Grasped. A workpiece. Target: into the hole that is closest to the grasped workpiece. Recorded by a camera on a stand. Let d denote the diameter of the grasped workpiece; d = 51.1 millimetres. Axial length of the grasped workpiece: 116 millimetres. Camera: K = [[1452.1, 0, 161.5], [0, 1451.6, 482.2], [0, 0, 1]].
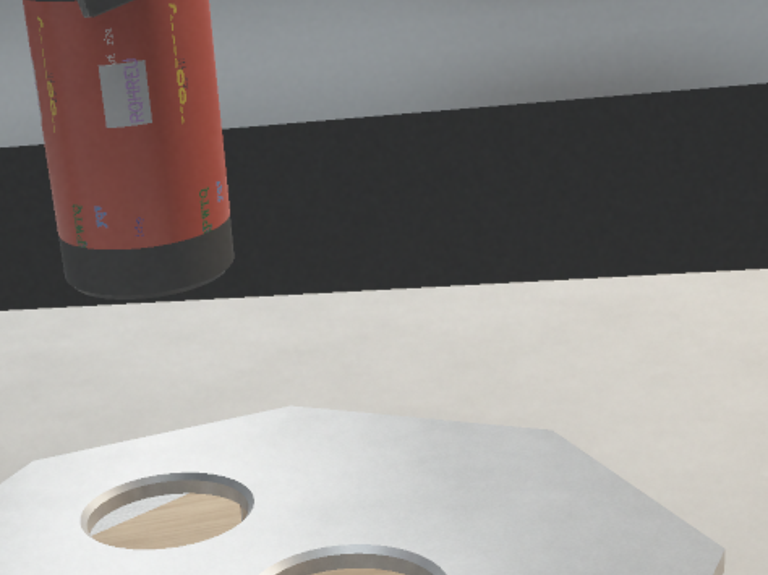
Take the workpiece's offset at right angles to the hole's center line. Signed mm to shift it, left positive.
5 mm
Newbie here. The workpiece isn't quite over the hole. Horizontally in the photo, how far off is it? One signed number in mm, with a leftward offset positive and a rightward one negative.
-5 mm
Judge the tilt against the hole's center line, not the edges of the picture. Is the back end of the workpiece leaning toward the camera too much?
Yes
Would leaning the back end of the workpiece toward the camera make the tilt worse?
Yes
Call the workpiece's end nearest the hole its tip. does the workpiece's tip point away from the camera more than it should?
yes
